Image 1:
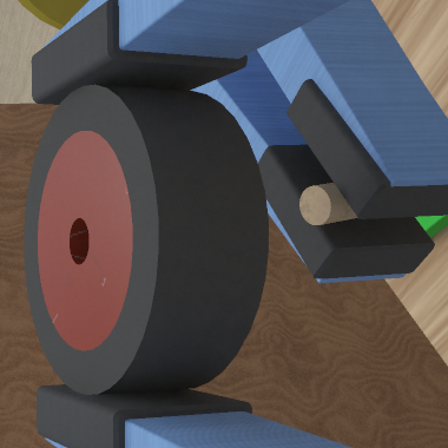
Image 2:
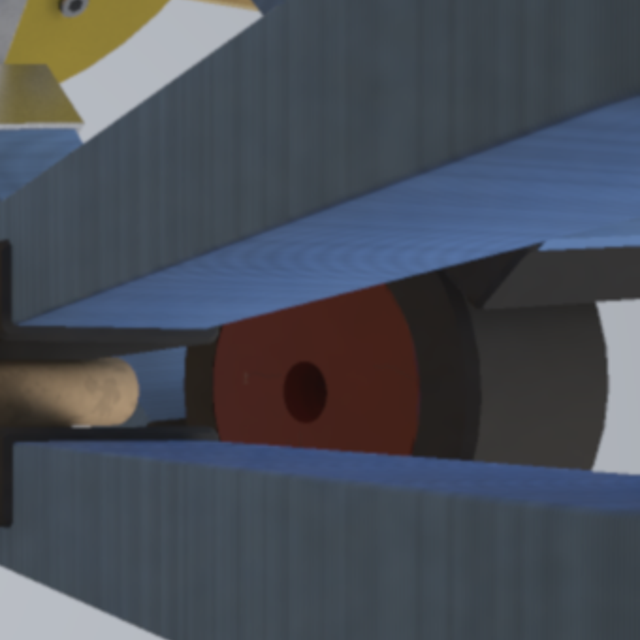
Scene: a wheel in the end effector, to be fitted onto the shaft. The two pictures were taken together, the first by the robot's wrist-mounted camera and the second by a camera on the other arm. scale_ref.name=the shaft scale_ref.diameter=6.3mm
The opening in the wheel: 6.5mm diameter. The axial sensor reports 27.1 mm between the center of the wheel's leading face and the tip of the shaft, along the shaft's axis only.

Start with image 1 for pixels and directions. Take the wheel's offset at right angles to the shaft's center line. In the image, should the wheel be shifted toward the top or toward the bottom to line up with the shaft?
Toward the top
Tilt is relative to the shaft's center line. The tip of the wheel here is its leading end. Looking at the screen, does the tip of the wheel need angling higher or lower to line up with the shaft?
Higher
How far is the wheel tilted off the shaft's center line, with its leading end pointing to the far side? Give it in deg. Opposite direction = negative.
-5
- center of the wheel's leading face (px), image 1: (176, 241)
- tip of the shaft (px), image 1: (314, 205)
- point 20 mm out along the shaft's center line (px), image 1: (213, 224)
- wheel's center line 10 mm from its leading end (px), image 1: (114, 241)
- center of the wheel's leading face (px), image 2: (304, 392)
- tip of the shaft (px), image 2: (114, 391)
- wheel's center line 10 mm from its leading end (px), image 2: (383, 385)
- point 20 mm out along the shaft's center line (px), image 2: (266, 386)
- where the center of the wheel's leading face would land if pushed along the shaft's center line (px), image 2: (103, 399)
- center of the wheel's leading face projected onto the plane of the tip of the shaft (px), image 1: (318, 215)
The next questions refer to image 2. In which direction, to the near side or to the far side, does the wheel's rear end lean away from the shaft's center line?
near side
